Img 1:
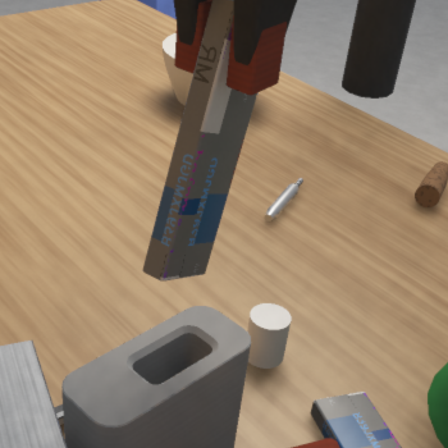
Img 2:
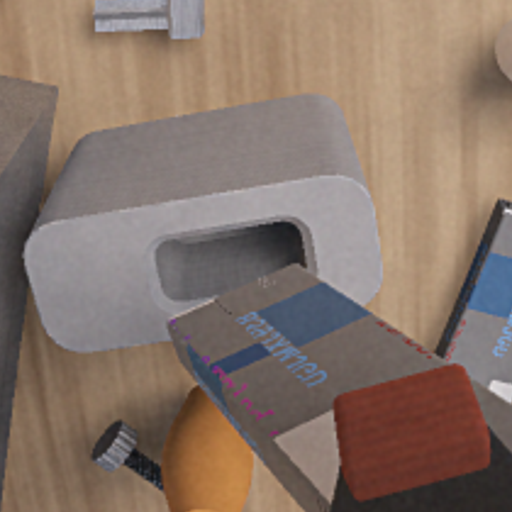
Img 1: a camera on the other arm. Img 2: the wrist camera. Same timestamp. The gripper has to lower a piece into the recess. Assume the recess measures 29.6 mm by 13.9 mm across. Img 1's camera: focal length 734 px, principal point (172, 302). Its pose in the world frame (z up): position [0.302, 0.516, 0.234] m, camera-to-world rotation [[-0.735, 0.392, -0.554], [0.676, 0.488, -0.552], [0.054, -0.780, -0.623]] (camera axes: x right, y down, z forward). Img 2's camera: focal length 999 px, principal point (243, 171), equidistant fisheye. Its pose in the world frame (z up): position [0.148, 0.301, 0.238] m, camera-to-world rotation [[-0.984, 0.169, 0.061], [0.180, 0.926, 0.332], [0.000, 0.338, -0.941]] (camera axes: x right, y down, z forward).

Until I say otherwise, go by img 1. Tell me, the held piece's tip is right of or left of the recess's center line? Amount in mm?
2 mm left
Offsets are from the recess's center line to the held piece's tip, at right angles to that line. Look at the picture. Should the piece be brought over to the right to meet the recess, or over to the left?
right
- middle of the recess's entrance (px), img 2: (230, 266)
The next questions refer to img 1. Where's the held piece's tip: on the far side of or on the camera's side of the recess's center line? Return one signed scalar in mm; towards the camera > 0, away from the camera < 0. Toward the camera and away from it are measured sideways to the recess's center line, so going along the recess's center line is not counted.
-6
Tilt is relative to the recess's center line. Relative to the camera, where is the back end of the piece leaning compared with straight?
Away from the camera
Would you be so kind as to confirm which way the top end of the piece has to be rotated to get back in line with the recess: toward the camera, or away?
Toward
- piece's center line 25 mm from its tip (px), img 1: (194, 200)
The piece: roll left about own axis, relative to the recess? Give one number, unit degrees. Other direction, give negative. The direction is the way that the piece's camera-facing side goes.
-6
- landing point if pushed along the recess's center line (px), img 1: (169, 342)
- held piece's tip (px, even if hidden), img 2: (240, 313)
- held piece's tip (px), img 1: (174, 273)
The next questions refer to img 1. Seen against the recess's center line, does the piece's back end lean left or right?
right
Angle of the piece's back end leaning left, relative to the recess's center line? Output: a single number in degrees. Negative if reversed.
-11
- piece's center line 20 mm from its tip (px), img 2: (284, 353)
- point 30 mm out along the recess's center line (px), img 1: (178, 285)
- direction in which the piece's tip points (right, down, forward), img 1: [-0.25, 0.91, 0.33]
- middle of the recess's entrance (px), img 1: (173, 353)
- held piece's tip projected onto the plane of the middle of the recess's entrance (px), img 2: (240, 240)
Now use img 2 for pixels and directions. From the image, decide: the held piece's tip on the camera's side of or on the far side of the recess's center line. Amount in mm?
6 mm to the camera's side
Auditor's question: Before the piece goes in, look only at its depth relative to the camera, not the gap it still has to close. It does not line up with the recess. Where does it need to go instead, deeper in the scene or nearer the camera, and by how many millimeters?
Deeper in the scene, 6 mm
